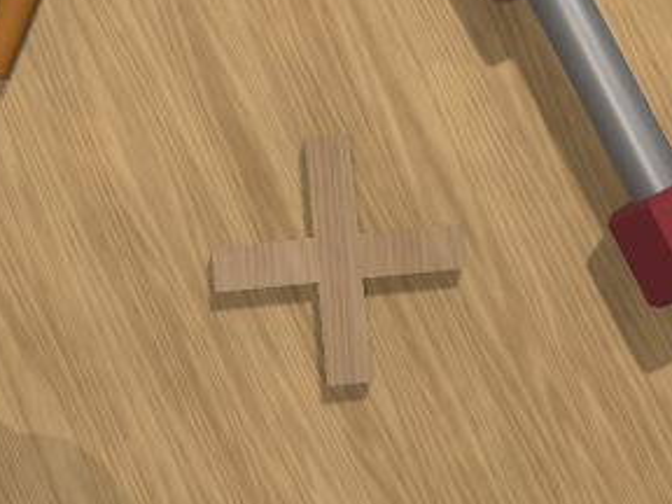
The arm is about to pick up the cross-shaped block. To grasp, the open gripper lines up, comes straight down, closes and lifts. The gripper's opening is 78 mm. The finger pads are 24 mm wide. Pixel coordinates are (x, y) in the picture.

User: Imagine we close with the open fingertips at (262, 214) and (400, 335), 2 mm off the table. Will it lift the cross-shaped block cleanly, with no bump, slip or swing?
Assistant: Yes
